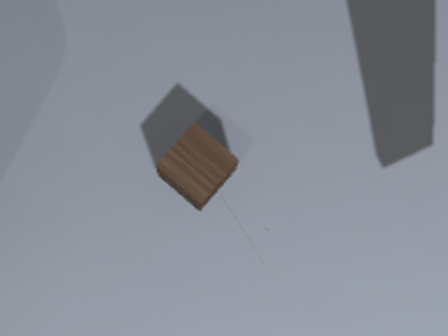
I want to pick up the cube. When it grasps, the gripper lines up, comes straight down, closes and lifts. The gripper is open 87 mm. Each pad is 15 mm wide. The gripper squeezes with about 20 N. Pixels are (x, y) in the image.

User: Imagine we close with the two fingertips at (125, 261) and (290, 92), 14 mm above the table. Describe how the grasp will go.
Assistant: It's held firmly, and lifts cleanly.
